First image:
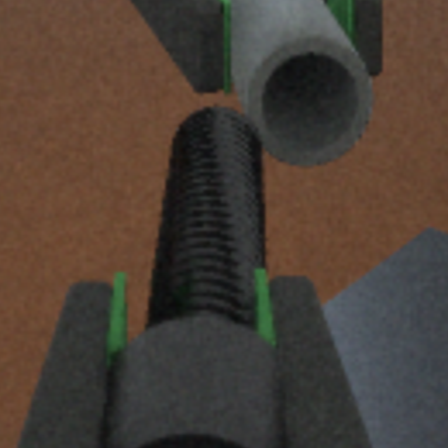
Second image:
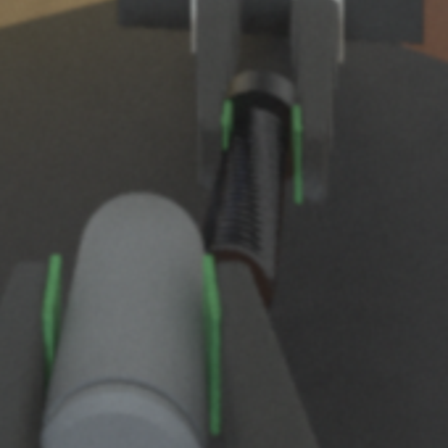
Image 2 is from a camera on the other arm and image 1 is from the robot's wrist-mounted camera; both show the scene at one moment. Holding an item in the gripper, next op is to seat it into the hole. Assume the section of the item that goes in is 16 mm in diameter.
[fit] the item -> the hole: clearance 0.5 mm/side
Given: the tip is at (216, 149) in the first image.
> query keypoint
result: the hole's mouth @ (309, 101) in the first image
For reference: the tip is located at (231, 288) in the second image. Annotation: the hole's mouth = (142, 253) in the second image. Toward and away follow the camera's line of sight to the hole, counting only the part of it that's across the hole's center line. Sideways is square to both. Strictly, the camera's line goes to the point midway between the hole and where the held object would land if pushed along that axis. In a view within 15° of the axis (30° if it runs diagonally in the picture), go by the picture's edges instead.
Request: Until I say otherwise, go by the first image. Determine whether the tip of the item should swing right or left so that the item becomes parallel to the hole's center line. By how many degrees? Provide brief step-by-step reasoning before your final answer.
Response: Tip at (216, 149)
50 mm back along its center line: (205, 354)
If it were straight, that would be at (267, 343)
The difference has a component of 63.5 px left
At about 8.23 px/mm, that's 63.5 / 8.23 = 7.7 mm
Its tail end leans asin(7.7 / 50) = 9° that way, so its tip points right
Final answer: 9° left
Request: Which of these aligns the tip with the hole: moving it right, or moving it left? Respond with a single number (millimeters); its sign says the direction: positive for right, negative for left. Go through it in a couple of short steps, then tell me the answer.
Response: Tip at (216, 149), hole at (309, 101)
Gap along the axis ≈ 1.2 mm
Pushed straight in, it lands at (215, 145)
Its miss has a component of 103.6 px left
Scale that way ≈ 5.86 px/mm
Offset = 103.6 / 5.86 = 17.7 mm
Final answer: 17.7
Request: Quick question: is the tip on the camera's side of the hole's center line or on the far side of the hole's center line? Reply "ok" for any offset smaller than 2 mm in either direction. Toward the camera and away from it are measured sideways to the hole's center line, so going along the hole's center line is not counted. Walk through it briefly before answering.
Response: The first image: tip at (216, 149), hole at (309, 101)
The second image: tip at (231, 288), hole at (142, 253)
Let g be the gap along the axis, d the offset away from the first image's camera, and s the offset to the right in the first image
s ≈ -17.7 mm
In the first image it looks -0.5 mm out along the axis: 0.44 g + 0.89 d + 0.09 s = -0.5
In the second image it looks -3.3 mm out along the axis: 0.53 g - 0.82 d + 0.2 s = -3.3
Solving: g = 1.3 mm, d = 0.6 mm
Final answer: ok
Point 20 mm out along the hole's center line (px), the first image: (337, 158)
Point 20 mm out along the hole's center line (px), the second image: (148, 193)
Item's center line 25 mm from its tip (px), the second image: (244, 215)
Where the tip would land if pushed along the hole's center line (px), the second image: (231, 292)
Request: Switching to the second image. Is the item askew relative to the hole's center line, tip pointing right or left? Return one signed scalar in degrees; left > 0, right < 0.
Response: 9
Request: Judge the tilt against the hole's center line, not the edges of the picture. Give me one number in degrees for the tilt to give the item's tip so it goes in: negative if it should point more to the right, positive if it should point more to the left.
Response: -9°
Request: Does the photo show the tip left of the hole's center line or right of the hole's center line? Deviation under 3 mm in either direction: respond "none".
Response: Right
